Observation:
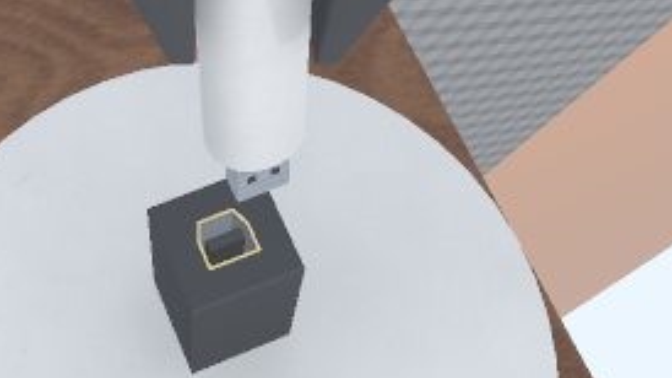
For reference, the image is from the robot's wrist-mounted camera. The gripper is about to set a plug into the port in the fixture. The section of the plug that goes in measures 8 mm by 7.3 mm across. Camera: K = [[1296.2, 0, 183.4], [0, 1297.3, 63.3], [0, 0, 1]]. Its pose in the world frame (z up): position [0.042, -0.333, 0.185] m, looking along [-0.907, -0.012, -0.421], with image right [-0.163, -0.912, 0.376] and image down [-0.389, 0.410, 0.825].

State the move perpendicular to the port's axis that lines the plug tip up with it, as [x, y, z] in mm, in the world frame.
[0.5, 3.0, -1.9]
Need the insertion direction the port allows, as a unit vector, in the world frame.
[-0.99, 0.17, 0.00]
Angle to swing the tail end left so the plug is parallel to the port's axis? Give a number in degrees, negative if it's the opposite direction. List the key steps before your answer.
Tip at [253, 173]
30 mm back along its center line: [253, 61]
If it were straight, that would be at [262, 83]
The difference has a component of 11.0 px left
At about 7.94 px/mm, that's 11.0 / 7.94 = 1.4 mm
Its tail end leans asin(1.4 / 30) = 3° that way, so its tip points right
=> -3
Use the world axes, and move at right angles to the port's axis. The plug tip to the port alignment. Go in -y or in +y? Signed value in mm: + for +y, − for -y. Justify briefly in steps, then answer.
Move right ≈ -3.5 mm, along [-0.15, -0.87, 0.46]
Move away from the camera ≈ 0.3 mm, along [-0.08, -0.46, -0.89]
y: -3.5 × -0.87 + 0.3 × -0.46 = 2.9 mm
=> 2.9
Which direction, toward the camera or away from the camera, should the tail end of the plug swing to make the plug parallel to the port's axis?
Toward
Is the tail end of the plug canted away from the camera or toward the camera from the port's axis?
Away
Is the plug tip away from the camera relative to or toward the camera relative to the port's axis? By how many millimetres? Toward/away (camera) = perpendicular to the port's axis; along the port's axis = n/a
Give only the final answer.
Toward, 0.3 mm
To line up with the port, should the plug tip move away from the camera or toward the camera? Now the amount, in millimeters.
Away, 0.3 mm
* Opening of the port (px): [225, 237]
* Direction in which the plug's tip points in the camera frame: [0.05, 0.54, 0.84]
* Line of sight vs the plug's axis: 28°
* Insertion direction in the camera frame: [0.01, 0.45, 0.89]
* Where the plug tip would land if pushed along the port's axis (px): [246, 241]
